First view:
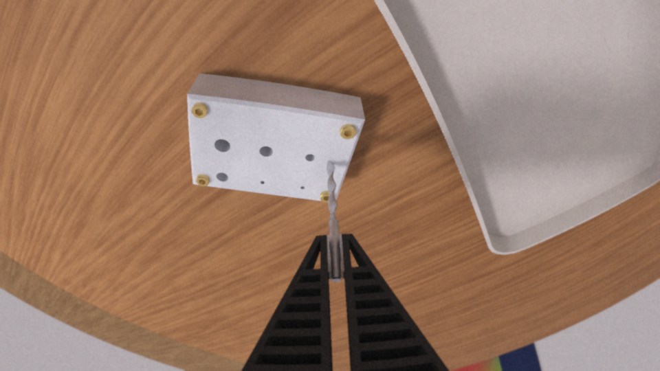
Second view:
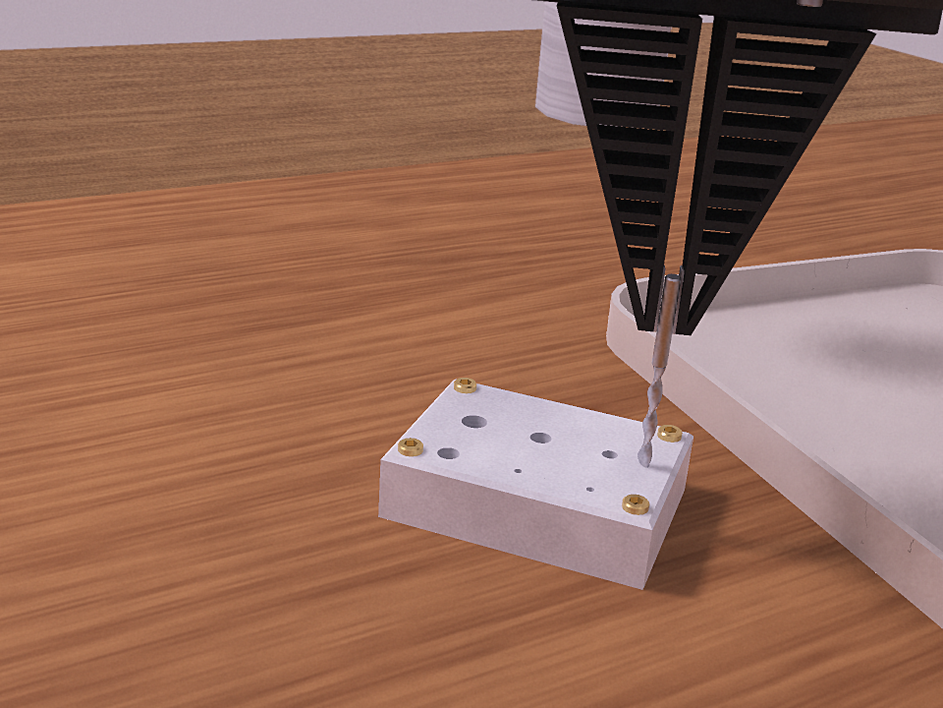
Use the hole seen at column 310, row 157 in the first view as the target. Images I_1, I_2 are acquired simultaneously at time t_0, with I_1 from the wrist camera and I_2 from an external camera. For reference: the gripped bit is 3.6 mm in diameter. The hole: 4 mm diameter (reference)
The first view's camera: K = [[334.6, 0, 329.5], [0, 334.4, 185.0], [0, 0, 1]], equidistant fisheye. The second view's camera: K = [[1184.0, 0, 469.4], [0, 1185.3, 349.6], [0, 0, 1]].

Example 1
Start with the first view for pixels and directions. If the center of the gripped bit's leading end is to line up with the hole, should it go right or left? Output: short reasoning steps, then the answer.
Leading end at [330, 162], hole at [310, 157]
Gap along the axis ≈ 0.3 mm
Pushed straight in, it lands at [330, 162]
Its miss has a component of 20.4 px right
Scale that way ≈ 2.42 px/mm
Offset = 20.4 / 2.42 = 8.4 mm
Answer: left

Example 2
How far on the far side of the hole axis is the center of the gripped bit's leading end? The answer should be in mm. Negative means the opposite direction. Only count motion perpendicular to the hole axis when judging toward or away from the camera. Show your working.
The first view: leading end at [330, 162], hole at [310, 157]
The second view: leading end at [643, 463], hole at [609, 454]
Let g be the gap along the axis, d the offset away from the first view's camera, and s the offset to the right in the first view
s ≈ 8.4 mm
In the first view it looks 2.0 mm out along the axis: 0.66 g + 0.75 d - 0.04 s = 2.0
In the second view it looks -1.0 mm out along the axis: 0.87 g - 0.49 d + 0.01 s = -1.0
Solving: g = 0.3 mm, d = 2.8 mm
Answer: 2.8

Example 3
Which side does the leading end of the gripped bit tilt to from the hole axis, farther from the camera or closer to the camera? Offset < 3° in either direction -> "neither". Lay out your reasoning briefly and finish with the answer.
Leading end at [330, 162]
50 mm back along its center line: [336, 275]
If it were straight, that would be at [336, 269]
The difference has a component of 6.7 px farther from the camera
At about 1.5 px/mm, that's 6.7 / 1.5 = 4.5 mm
Its tail end leans asin(4.5 / 50) = 5° that way, so its leading end points closer to the camera
Answer: closer
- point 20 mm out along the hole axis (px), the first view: [309, 193]
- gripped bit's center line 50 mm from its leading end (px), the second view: [672, 283]
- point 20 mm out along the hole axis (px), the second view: [619, 383]
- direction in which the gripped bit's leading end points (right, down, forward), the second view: [-0.06, 0.86, 0.51]
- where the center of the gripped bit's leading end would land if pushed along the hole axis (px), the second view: [643, 464]
